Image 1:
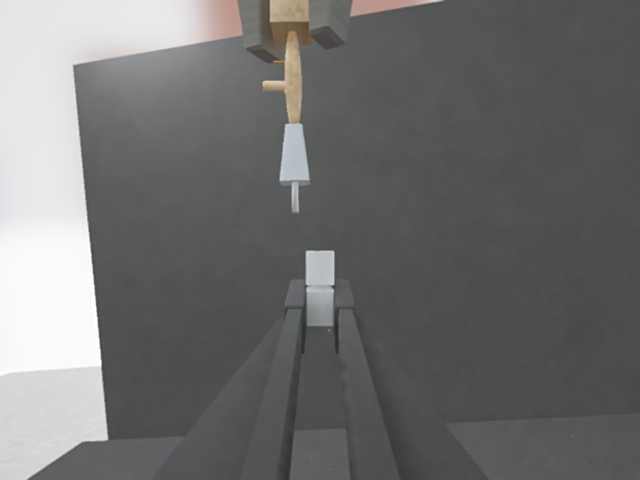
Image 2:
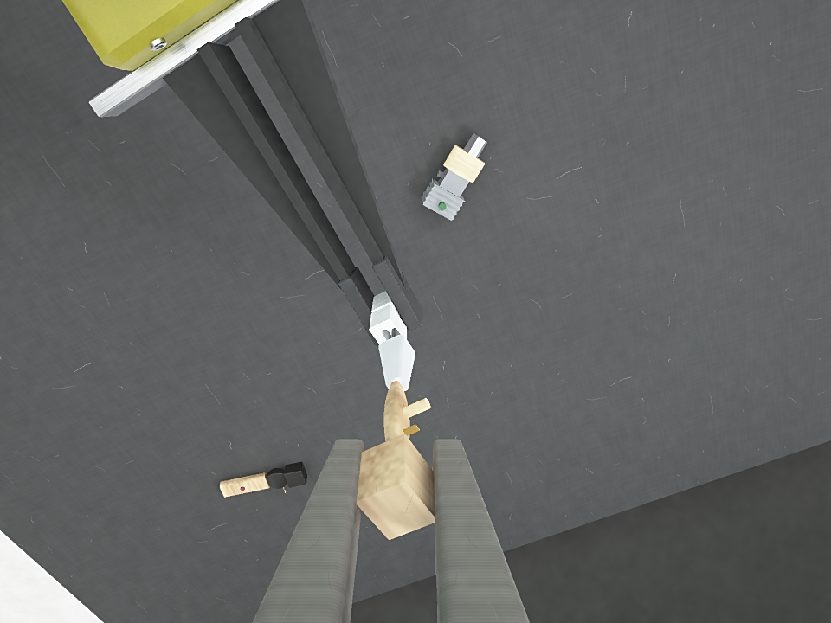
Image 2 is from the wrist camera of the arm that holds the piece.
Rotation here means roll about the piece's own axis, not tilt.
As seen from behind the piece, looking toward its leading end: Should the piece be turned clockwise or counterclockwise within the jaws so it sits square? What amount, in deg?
clockwise, 29°
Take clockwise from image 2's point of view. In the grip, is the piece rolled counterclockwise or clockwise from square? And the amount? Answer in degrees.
counterclockwise, 29°
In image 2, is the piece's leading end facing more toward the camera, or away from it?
away
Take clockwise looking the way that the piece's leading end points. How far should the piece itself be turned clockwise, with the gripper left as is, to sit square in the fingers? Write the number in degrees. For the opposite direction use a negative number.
29
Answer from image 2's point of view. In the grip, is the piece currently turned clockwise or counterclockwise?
counterclockwise
